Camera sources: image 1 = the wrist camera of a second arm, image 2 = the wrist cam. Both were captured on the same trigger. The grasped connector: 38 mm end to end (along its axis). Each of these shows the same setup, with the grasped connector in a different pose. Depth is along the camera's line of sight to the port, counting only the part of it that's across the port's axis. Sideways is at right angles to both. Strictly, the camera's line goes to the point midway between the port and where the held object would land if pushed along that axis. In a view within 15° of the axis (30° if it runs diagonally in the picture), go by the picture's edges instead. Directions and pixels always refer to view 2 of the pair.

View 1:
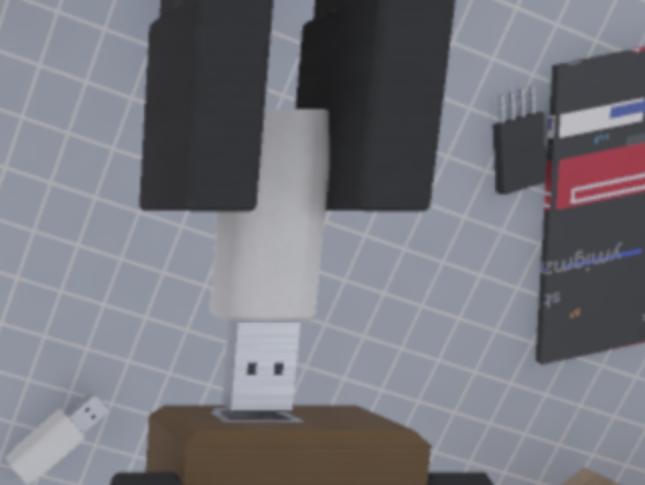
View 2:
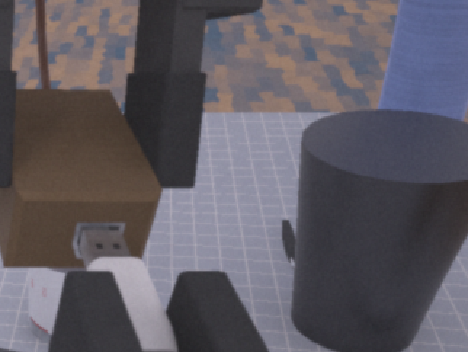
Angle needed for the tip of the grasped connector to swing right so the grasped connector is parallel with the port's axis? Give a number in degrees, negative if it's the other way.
0
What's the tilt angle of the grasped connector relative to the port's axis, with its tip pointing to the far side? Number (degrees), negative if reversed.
0

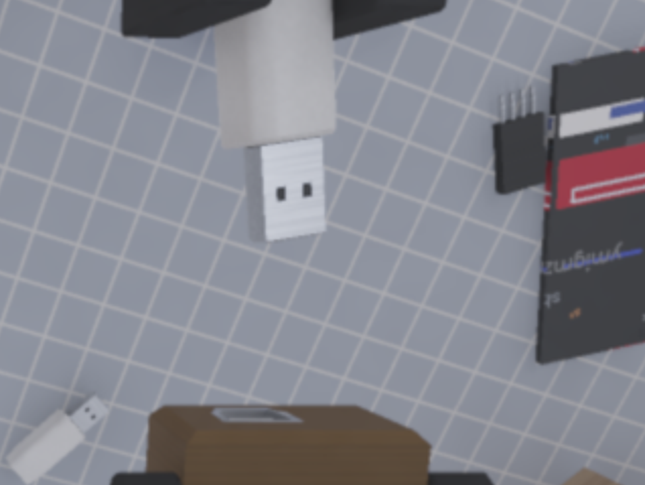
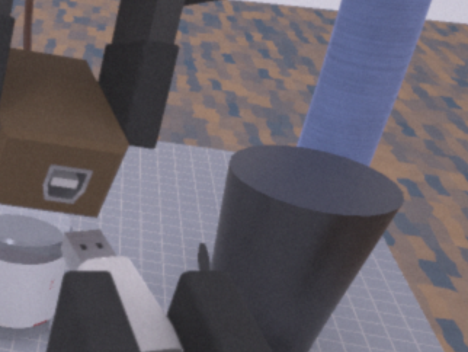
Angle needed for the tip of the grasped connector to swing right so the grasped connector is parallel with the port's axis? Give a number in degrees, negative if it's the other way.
7
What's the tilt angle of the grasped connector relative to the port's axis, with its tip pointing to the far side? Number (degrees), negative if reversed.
-4

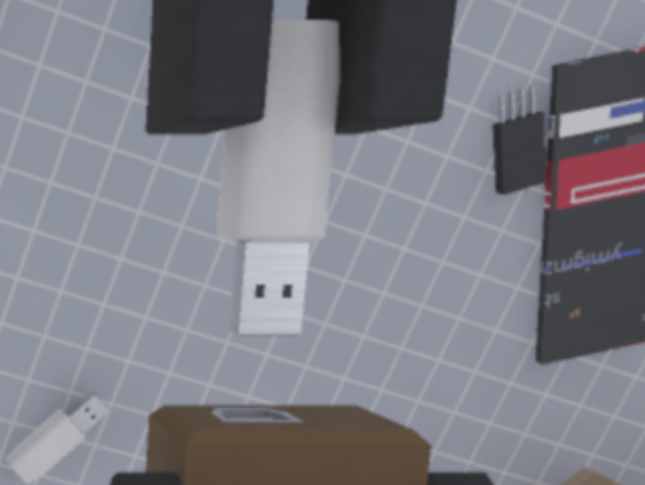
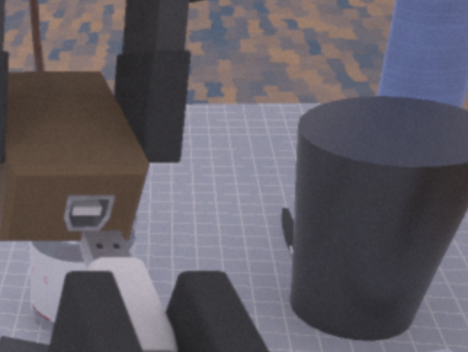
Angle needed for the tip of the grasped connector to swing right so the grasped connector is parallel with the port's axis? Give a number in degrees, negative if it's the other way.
0
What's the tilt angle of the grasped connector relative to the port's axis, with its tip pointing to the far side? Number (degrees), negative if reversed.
0

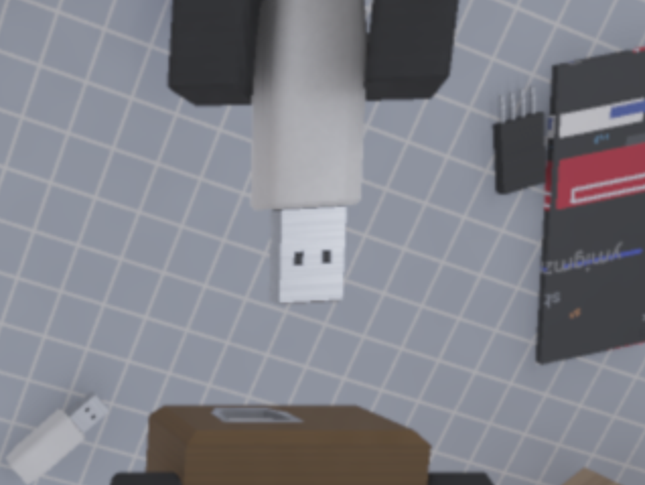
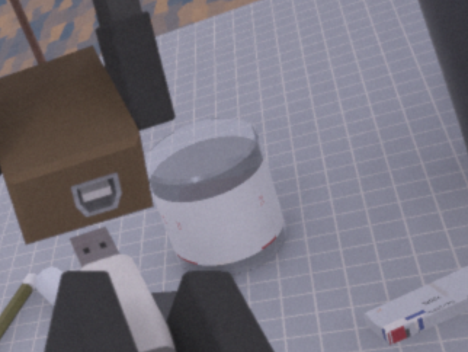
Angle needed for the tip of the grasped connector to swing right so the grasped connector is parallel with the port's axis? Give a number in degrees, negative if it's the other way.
3
